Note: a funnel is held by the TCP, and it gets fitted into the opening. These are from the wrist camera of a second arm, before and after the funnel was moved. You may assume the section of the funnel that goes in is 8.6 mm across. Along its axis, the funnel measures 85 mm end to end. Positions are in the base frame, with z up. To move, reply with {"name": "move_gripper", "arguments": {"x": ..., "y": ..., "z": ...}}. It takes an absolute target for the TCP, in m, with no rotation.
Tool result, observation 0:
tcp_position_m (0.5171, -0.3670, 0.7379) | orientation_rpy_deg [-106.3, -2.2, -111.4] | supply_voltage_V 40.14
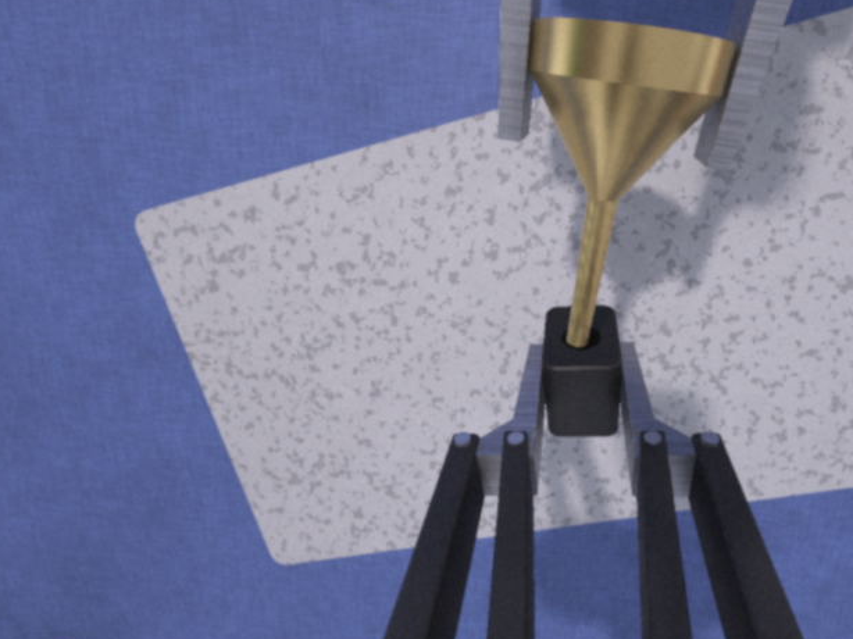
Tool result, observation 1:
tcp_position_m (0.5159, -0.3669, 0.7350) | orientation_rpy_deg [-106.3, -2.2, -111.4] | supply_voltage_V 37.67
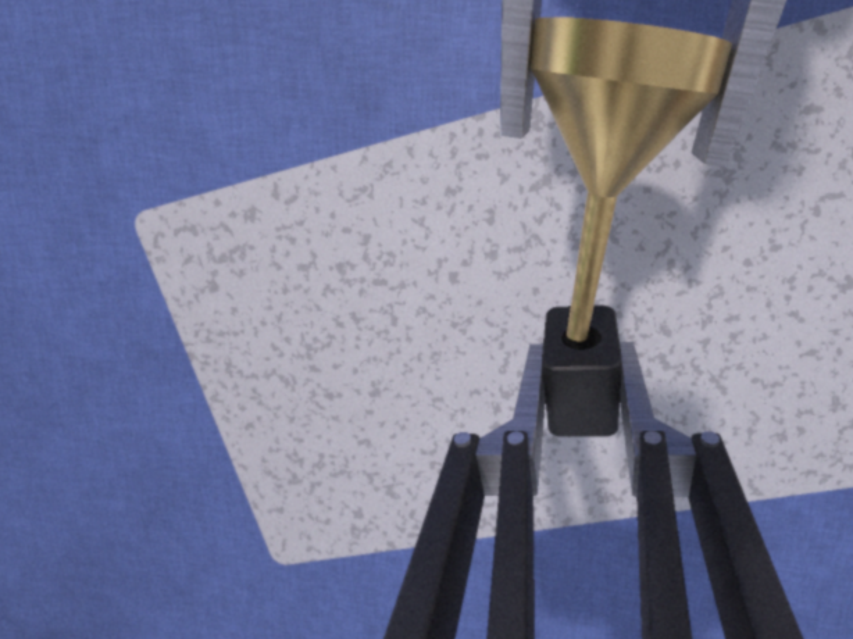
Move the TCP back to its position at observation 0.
{"name": "move_gripper", "arguments": {"x": 0.5171, "y": -0.3670, "z": 0.7379}}
